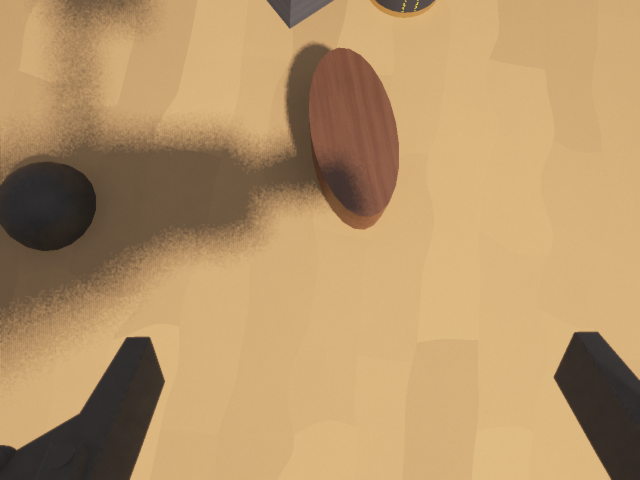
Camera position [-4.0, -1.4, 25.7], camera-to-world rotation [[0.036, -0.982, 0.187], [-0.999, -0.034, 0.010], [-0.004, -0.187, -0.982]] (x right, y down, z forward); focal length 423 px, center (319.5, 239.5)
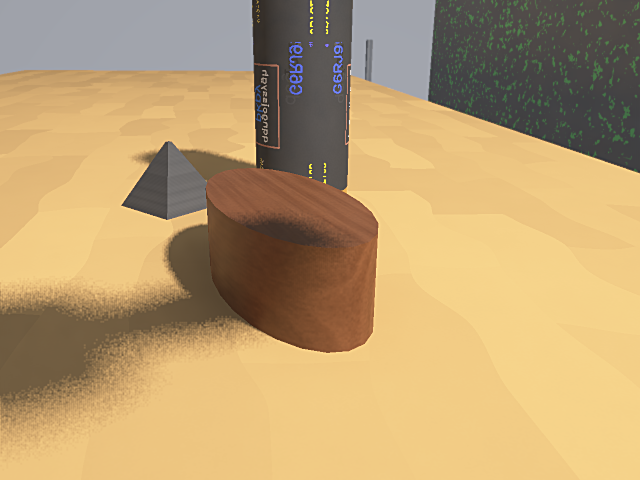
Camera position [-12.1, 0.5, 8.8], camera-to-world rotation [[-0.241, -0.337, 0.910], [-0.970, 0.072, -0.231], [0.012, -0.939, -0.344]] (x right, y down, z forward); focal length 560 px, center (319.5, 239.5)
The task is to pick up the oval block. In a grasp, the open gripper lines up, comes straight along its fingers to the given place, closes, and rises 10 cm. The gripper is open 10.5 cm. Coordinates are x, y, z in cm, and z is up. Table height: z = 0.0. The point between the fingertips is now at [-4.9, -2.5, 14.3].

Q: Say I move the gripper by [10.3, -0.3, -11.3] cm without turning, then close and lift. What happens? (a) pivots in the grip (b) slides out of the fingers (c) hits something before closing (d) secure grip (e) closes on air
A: d
